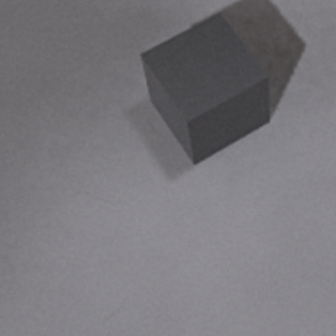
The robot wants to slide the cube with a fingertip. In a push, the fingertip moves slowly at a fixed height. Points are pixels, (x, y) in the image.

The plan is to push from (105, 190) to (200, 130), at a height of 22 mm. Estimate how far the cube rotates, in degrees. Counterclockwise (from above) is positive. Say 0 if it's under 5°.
19

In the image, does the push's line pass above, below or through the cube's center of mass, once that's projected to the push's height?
Below it

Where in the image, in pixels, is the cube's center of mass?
(207, 89)

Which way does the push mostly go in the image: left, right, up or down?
right
